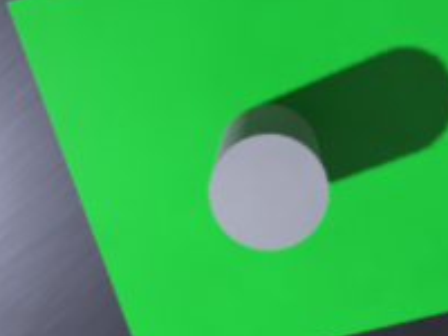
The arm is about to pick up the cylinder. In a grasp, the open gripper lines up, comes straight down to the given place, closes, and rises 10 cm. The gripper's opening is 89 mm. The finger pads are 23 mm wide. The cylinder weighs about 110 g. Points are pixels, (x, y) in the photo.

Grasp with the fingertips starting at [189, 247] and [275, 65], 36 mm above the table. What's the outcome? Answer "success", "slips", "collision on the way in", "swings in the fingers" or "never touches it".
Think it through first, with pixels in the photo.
Way in: clear.
The fingers overlap it by 33 mm from their tips.
Width at the pads: 45 mm
Once gripped, the pads press on it about 15° from head-on.
Weight: about 110 g
Center of mass: [268, 172], 17 mm horizontally from the middle of where it's gripped
The pads can hold that.
Answer: success
